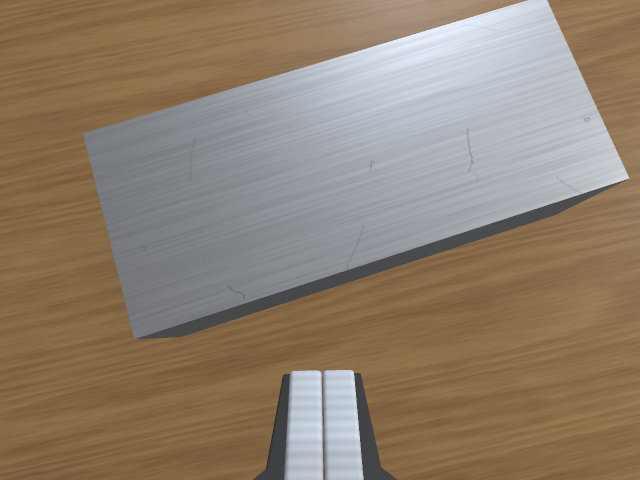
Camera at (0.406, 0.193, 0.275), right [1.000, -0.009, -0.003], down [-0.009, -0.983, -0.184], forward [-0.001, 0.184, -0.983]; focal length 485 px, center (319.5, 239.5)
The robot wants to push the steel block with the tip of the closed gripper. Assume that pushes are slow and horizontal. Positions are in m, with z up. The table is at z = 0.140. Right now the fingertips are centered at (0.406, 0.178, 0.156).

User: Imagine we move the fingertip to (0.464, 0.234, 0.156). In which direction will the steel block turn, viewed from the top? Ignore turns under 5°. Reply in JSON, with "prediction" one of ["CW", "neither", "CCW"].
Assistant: {"prediction": "CCW"}

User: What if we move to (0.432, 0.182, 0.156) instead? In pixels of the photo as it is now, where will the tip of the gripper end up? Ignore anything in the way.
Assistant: (430, 378)

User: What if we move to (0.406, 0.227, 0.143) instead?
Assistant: (320, 210)

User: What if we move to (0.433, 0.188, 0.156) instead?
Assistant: (434, 350)
